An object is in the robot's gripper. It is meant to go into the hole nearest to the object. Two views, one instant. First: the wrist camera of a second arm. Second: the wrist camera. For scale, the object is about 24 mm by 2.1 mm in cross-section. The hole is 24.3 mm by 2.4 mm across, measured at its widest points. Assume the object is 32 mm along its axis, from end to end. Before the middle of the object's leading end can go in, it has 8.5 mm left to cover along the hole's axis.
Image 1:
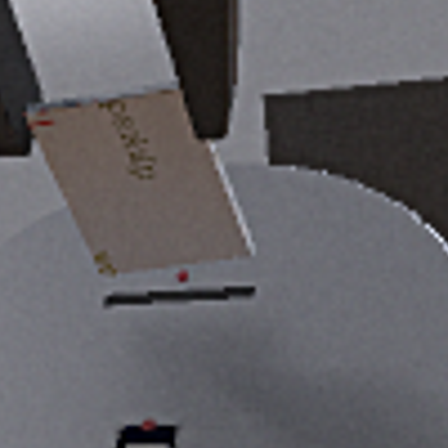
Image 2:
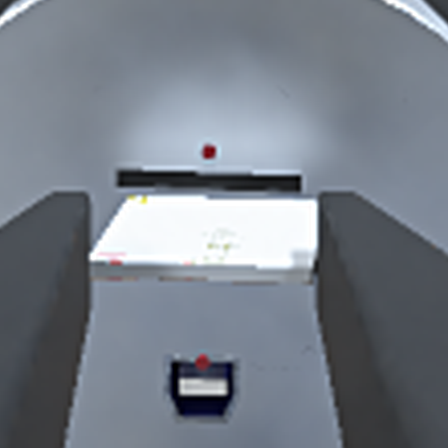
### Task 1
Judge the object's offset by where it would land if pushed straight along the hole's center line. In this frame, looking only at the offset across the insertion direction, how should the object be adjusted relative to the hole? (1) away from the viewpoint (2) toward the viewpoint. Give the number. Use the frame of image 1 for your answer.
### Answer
1

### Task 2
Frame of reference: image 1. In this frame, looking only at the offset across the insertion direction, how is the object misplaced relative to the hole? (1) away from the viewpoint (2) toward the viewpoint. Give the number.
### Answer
2

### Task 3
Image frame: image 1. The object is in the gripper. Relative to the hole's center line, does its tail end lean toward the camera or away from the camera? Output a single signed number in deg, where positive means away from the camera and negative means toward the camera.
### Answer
+4

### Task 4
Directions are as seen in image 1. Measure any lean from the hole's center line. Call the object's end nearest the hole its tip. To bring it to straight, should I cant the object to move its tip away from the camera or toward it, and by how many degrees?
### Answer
Tip away from the camera, 4°

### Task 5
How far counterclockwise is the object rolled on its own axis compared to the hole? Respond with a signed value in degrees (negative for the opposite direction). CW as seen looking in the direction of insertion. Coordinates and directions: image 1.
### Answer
+2
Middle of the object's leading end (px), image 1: (177, 262)
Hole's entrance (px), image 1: (178, 296)
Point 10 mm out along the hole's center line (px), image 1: (161, 251)
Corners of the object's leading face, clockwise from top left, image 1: (104, 267), (254, 247), (252, 257), (102, 277)
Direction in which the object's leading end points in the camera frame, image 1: [0.28, 0.73, 0.63]
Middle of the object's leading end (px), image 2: (224, 206)
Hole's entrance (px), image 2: (208, 181)
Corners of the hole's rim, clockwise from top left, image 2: (115, 169), (301, 175), (300, 193), (115, 186)
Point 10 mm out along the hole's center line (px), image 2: (205, 201)
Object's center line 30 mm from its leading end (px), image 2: (201, 267)
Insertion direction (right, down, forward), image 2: [0.03, -0.24, 0.97]
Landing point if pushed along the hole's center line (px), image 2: (225, 189)
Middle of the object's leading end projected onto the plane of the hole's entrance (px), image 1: (191, 300)
